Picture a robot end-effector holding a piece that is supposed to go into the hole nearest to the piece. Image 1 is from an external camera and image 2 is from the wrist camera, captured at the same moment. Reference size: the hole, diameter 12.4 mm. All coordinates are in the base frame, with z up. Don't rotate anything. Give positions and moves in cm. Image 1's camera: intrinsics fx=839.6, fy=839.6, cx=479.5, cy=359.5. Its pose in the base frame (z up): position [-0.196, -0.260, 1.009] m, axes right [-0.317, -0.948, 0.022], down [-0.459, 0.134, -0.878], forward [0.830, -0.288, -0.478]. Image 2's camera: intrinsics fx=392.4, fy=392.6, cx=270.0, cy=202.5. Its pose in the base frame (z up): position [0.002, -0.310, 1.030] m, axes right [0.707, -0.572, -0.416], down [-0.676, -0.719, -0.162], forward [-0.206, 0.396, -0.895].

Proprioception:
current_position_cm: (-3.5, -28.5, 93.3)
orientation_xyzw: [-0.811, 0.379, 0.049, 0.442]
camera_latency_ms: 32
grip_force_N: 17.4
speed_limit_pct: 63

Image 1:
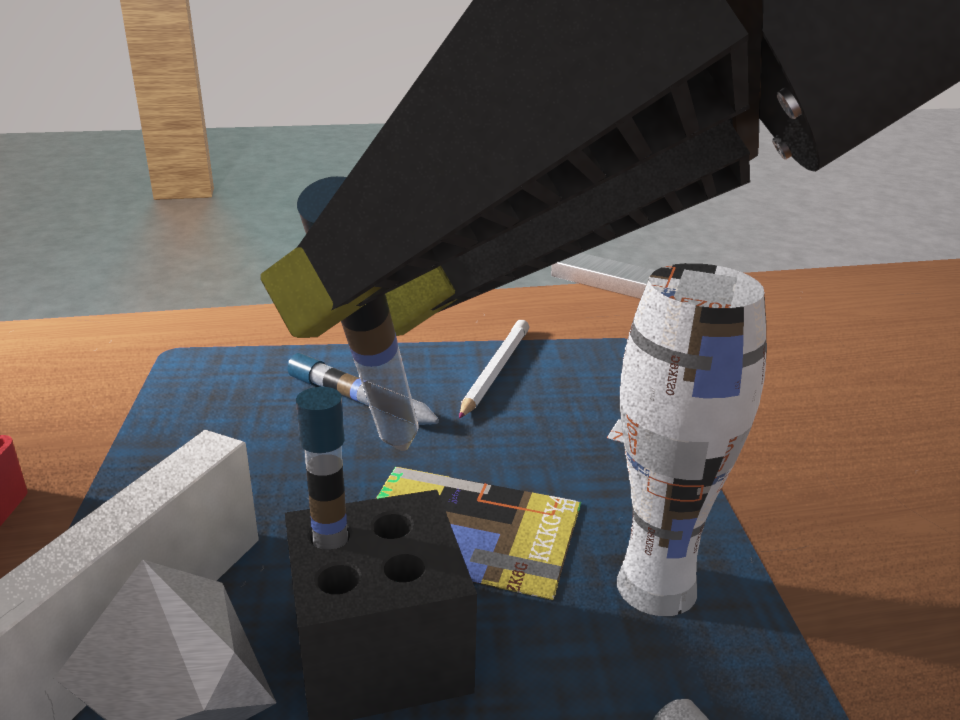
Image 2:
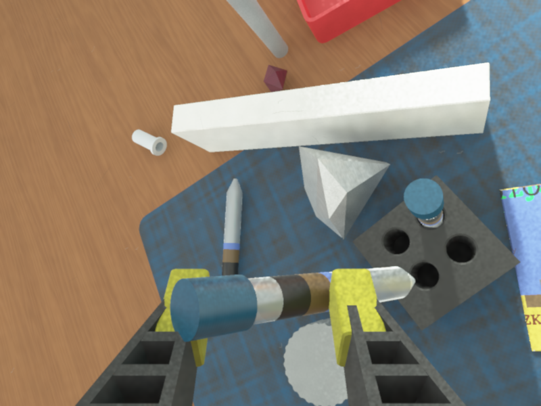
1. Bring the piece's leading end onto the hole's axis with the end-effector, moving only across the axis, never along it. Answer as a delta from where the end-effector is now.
(0.2, 0.0, 0.0)
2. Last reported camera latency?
32 ms
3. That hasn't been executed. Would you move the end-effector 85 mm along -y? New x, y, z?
(-3.5, -37.0, 93.3)
